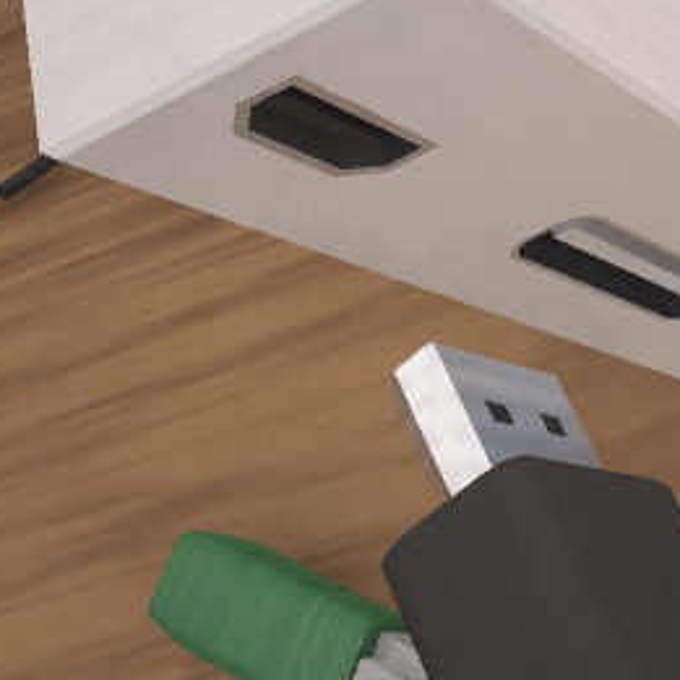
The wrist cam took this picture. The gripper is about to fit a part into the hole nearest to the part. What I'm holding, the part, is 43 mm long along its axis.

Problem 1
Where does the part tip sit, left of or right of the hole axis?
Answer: Right
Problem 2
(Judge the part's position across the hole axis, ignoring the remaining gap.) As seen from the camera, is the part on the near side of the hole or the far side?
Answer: near
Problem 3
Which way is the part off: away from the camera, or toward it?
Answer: toward
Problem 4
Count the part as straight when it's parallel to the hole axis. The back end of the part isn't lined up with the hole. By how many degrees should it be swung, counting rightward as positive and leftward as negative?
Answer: -11°
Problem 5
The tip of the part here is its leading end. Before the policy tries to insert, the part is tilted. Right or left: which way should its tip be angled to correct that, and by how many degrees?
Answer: Right, 11 degrees
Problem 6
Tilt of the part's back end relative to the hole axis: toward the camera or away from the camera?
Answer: Toward
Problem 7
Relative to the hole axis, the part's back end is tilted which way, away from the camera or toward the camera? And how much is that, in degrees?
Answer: Toward, 6°
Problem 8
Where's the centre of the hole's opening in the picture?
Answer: x=328, y=133
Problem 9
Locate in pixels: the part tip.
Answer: x=466, y=379
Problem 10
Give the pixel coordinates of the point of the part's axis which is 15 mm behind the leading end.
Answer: x=579, y=615
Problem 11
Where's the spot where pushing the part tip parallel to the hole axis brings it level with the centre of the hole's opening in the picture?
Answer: x=402, y=108
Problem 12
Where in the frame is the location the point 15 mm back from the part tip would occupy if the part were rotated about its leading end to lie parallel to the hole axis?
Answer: x=528, y=644
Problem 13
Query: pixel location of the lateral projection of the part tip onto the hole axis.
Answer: x=385, y=408
